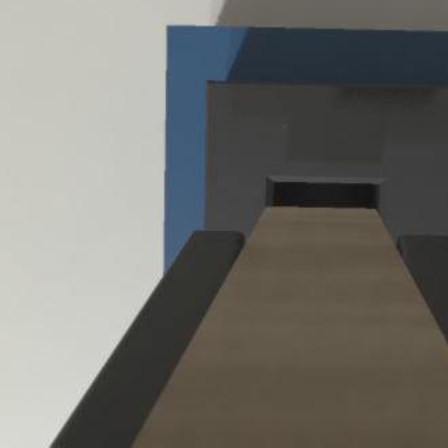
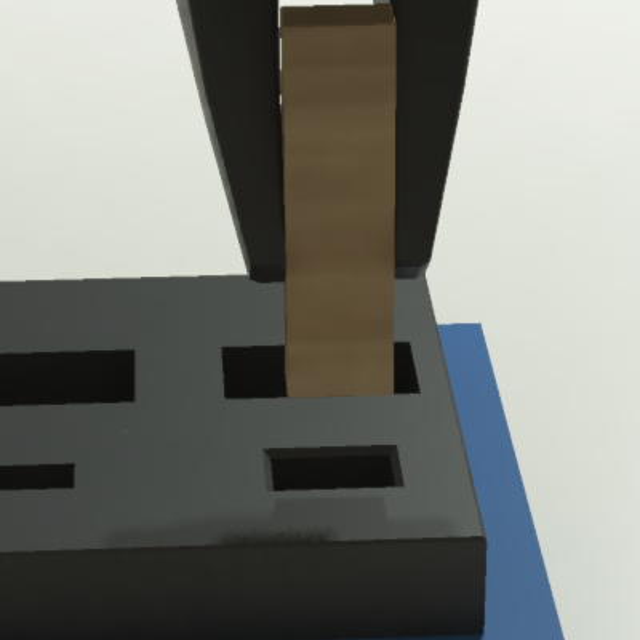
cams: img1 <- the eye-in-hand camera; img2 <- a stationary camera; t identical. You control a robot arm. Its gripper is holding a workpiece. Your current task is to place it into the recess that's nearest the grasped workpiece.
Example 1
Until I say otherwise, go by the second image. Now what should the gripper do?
It's lined up and straight, so guide it straight in.
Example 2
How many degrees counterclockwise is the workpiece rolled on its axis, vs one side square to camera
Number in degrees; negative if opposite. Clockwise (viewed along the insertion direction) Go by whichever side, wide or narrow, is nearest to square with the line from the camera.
3.8
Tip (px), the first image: (320, 236)
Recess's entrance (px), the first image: (326, 216)
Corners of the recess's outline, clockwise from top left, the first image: (272, 182), (380, 184), (379, 250), (271, 248)
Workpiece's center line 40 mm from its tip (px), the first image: (318, 391)
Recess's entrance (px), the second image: (332, 467)
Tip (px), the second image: (338, 384)
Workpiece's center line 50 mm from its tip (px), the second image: (337, 59)
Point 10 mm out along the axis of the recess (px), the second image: (332, 407)
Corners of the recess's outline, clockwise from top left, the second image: (270, 451), (390, 448), (396, 483), (273, 487)
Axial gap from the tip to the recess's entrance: 13.8 mm
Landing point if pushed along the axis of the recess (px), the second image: (338, 467)
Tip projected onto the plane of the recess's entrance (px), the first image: (320, 216)
